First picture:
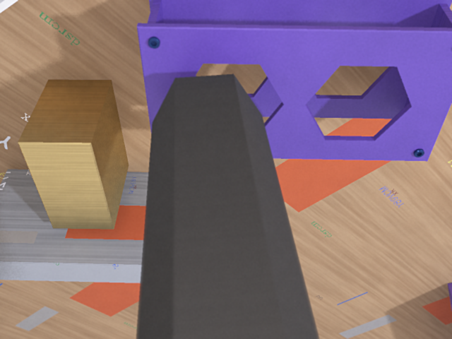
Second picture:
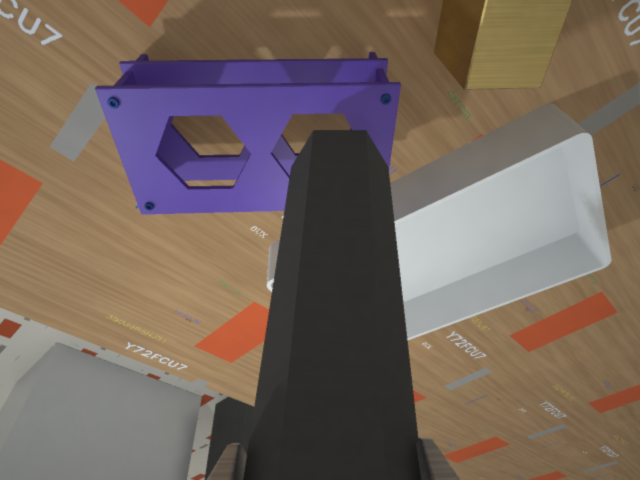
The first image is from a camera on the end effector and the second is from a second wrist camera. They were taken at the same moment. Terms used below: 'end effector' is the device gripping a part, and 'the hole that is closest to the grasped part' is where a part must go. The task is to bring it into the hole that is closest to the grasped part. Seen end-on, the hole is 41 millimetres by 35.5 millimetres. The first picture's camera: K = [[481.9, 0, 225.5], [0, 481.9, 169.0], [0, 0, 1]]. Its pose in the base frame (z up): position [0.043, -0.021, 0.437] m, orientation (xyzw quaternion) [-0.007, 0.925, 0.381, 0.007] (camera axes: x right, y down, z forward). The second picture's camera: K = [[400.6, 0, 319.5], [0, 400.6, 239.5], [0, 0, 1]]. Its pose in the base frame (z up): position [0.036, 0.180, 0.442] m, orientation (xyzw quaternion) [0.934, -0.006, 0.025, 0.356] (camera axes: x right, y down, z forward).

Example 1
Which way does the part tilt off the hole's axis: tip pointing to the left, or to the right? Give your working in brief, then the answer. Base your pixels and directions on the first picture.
Tip at [207, 117]
50 mm back along its center line: [215, 209]
If it were straight, that would be at [199, 222]
The difference has a component of 15.5 px to the right
At about 3.4 px/mm, that's 15.5 / 3.4 = 4.6 mm
Its rear end leans asin(4.6 / 50) = 5° that way, so its tip points to the left
Answer: left
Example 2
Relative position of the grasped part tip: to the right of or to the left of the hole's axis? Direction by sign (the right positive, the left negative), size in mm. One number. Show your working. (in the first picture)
Tip at [207, 117], hole at [230, 103]
Gap along the axis ≈ 9.4 mm
Pushed straight in, it lands at [208, 101]
Its miss has a component of 22.6 px to the left
Scale that way ≈ 2.59 px/mm
Offset = 22.6 / 2.59 = 8.7 mm
Answer: -8.7
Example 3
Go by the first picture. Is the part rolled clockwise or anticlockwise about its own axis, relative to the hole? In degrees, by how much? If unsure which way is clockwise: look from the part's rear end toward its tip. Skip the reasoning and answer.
2 degrees anticlockwise
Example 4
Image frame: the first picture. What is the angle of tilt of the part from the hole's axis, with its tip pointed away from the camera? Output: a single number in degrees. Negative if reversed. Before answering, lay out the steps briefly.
Tip at [207, 117]
50 mm back along its center line: [215, 209]
If it were straight, that would be at [199, 222]
The difference has a component of 11.9 px nearer to the camera
At about 2.18 px/mm, that's 11.9 / 2.18 = 5.5 mm
Its rear end leans asin(5.5 / 50) = 6° that way, so its tip points further from the camera
Answer: 6
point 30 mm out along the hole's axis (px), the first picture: [229, 156]
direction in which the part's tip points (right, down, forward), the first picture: [-0.08, -0.62, 0.78]
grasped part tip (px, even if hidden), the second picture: [339, 165]
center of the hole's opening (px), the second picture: [317, 152]
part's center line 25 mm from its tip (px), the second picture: [338, 205]
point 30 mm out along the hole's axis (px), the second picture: [321, 192]
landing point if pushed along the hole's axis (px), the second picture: [337, 153]
